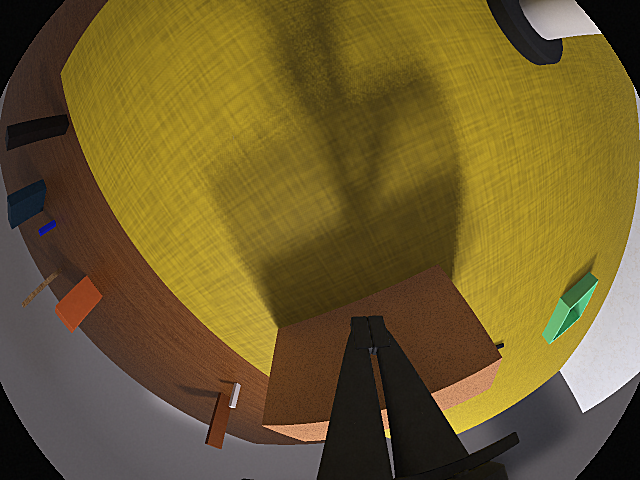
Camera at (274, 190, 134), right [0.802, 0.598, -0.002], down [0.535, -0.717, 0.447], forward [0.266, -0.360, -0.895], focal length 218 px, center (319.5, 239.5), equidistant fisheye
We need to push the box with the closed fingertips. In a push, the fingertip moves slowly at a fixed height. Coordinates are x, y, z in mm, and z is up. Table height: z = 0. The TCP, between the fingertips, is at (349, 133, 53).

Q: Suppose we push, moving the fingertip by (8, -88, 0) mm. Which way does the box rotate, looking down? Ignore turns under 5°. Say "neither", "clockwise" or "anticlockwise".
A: anticlockwise

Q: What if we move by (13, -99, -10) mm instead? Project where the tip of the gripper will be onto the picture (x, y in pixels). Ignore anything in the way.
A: (292, 376)

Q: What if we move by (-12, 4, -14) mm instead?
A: (351, 290)
